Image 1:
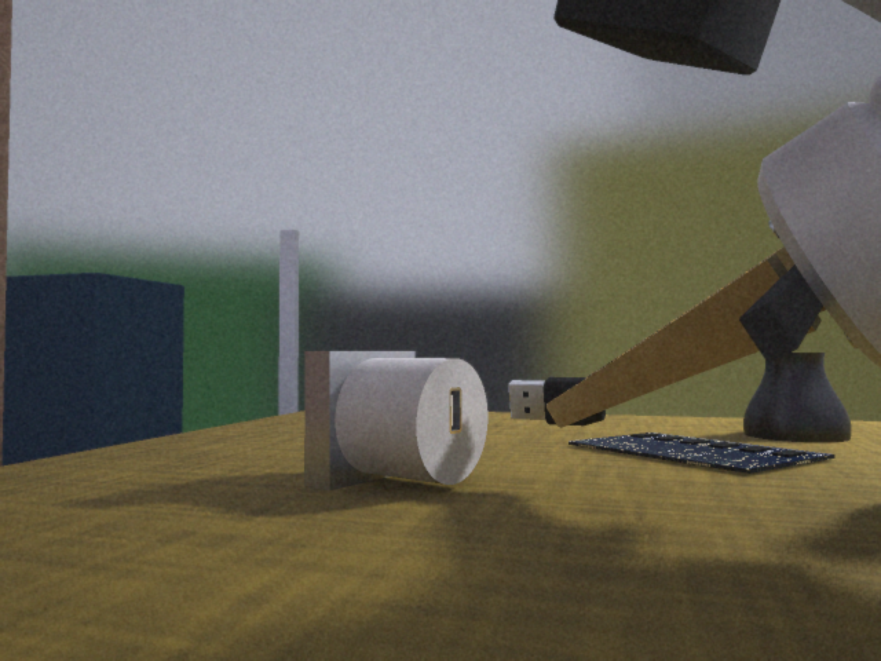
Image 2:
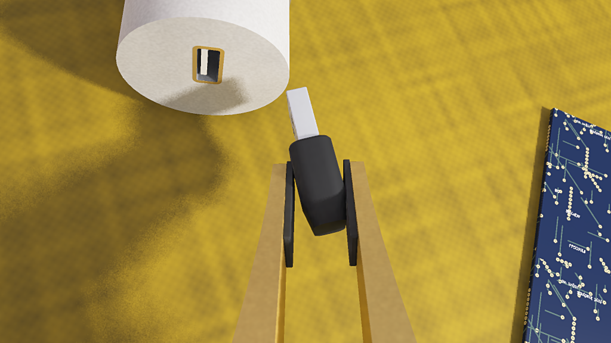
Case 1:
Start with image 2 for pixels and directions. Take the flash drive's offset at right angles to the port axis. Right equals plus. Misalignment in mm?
20.2 mm
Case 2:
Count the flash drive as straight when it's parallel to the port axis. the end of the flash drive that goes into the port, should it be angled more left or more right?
right
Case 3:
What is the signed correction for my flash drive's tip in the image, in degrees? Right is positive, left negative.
13°
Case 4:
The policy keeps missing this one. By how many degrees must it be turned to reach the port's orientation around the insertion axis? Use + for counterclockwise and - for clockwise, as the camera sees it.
-14°
